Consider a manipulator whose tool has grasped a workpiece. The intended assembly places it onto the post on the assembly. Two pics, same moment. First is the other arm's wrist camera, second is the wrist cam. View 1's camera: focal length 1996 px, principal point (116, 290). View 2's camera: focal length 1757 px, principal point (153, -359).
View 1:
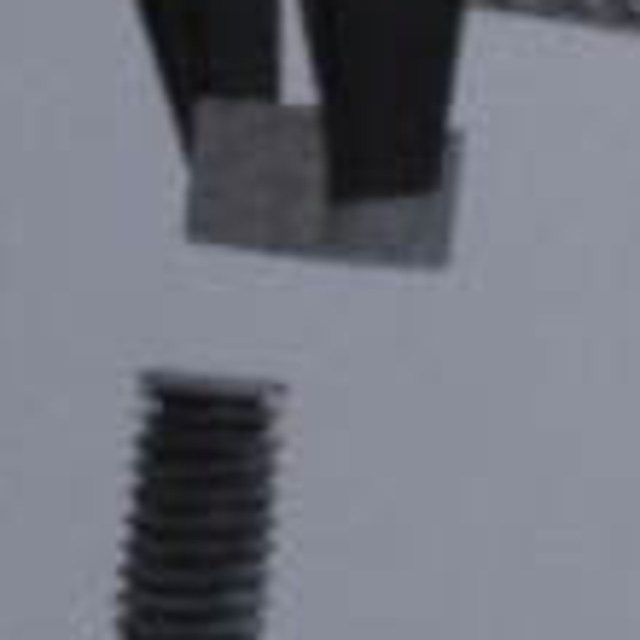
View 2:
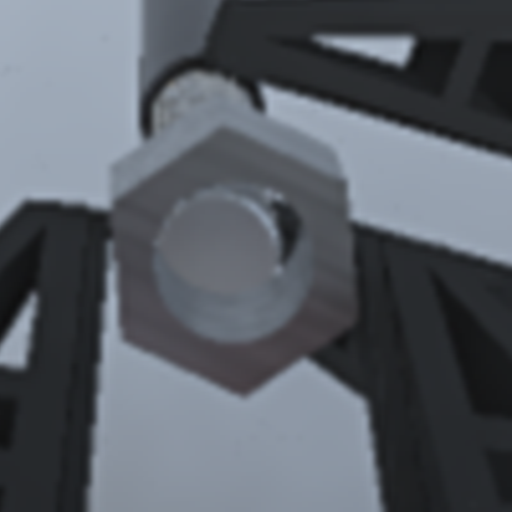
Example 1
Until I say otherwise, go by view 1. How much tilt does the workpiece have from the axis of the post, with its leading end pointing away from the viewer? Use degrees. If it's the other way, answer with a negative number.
0

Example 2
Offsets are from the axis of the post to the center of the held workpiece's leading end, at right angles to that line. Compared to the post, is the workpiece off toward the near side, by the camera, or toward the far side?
Toward the far side, 2.2 mm.

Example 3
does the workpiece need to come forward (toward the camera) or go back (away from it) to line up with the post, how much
forward, 2.2 mm
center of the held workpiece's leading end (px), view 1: (311, 257)
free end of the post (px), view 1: (213, 376)
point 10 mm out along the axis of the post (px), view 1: (229, 213)
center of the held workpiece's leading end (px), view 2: (227, 219)
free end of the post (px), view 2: (217, 256)
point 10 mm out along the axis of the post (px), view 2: (222, 309)
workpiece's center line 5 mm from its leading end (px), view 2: (231, 243)
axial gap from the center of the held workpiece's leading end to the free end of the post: 7.9 mm
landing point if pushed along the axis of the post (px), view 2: (222, 182)
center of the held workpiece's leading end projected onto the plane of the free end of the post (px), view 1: (299, 383)
